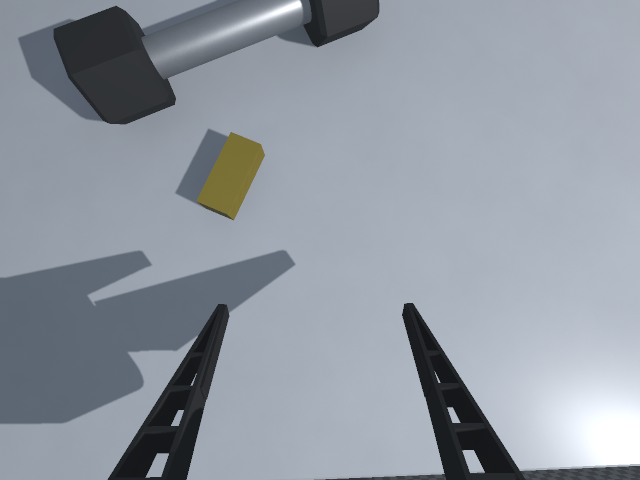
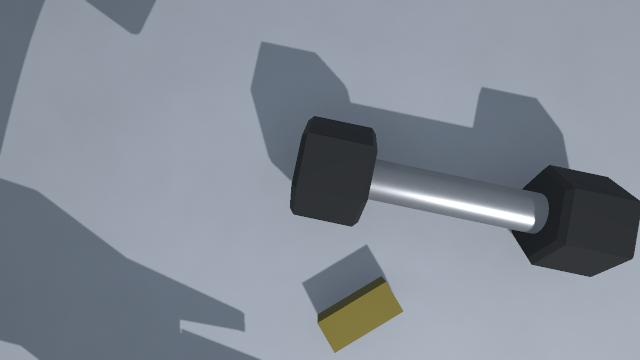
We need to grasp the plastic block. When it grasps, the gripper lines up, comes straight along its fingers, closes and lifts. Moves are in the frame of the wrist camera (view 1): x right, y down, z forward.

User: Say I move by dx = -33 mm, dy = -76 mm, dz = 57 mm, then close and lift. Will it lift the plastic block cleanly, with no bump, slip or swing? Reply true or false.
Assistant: true

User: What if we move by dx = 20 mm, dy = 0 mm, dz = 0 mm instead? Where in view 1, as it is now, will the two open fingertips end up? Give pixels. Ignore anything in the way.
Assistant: (271, 309) and (446, 308)

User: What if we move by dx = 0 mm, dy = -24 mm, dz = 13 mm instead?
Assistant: (235, 256) and (396, 256)

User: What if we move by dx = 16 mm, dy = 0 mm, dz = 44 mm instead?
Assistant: (275, 294) and (411, 293)

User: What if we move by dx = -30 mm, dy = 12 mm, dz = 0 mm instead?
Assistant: (163, 337) and (338, 336)

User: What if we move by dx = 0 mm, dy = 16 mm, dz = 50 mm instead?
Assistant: (250, 320) and (382, 319)
